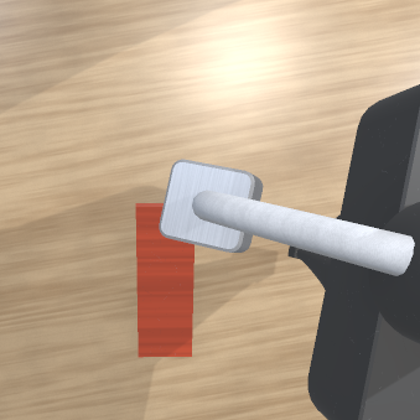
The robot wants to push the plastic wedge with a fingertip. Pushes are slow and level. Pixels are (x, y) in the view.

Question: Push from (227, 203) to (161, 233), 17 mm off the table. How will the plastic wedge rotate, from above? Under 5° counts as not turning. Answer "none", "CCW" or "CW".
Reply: CCW
